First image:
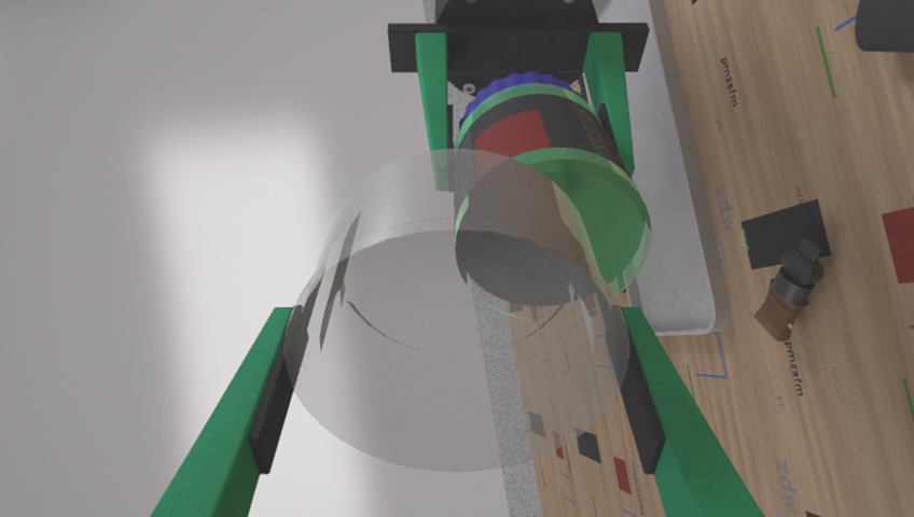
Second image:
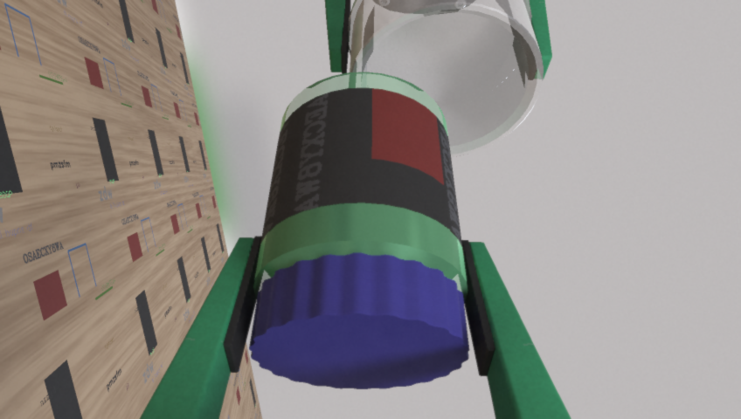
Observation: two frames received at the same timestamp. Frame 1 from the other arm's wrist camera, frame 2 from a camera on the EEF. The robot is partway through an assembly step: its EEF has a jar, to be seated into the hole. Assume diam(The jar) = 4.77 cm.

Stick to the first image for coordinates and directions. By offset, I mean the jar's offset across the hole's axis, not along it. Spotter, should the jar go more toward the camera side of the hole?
Yes
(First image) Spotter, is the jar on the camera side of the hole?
No
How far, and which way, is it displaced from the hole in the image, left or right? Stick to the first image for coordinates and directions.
22 mm right
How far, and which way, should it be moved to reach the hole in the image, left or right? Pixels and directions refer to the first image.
22 mm left
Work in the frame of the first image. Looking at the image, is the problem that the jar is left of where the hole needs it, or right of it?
It's right of it.
